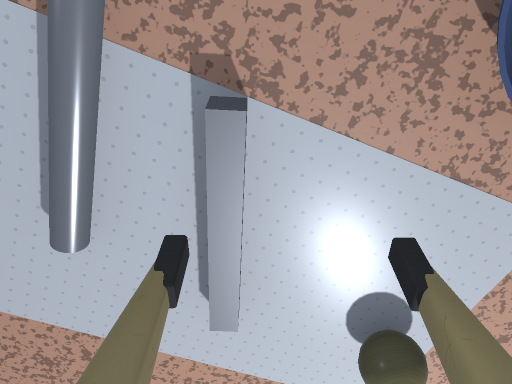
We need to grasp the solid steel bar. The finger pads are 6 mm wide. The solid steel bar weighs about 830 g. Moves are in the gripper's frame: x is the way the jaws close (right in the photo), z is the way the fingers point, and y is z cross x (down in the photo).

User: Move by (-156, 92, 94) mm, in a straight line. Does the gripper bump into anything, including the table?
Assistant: No

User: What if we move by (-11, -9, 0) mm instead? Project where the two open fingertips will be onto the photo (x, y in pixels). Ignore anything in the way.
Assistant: (151, 223) and (359, 225)

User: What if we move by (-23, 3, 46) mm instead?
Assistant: (153, 183) and (302, 184)
